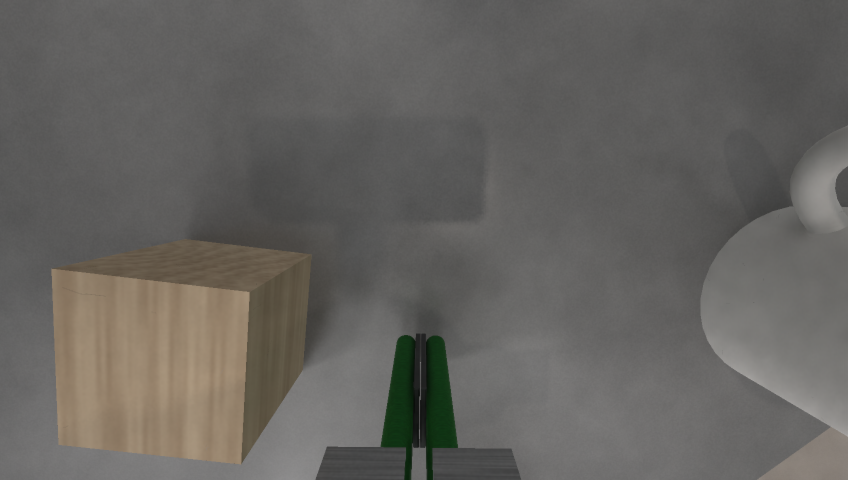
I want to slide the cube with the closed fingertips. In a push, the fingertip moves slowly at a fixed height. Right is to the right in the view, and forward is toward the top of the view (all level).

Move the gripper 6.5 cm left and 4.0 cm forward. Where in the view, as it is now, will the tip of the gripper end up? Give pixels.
(246, 257)

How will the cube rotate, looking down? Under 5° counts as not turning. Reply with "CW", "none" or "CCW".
CCW

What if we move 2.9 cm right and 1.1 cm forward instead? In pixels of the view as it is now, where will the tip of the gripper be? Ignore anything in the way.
(496, 331)
